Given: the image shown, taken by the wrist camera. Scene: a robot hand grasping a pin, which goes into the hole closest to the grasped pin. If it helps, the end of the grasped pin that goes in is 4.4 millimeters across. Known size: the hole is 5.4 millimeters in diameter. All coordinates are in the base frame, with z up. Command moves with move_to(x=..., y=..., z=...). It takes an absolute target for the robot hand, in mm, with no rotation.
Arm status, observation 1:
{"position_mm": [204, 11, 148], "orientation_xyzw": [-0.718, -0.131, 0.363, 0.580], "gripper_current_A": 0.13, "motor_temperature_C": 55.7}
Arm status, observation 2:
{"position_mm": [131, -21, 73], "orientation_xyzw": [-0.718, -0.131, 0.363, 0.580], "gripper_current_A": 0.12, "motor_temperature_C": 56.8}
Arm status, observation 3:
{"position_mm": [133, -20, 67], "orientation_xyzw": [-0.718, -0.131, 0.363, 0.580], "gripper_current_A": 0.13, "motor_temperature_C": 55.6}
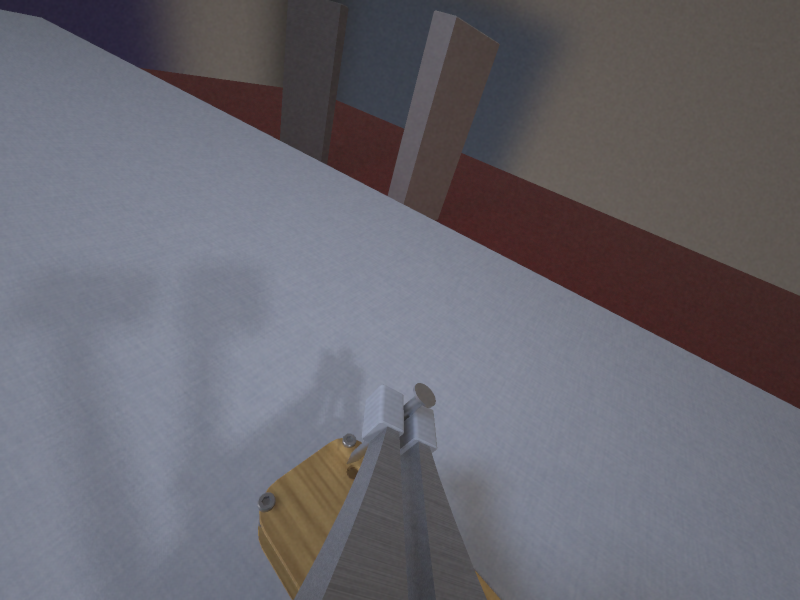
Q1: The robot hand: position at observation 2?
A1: [131, -21, 73]
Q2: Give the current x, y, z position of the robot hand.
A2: [133, -20, 67]
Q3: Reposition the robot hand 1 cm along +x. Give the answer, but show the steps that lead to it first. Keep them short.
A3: Now at [133, -20, 67]
Move by [10, 0, 0]
x: 133 + 10 = 143
y: -20 + 0 = -20
z: 67 + 0 = 67
Answer: move_to(x=143, y=-20, z=67)
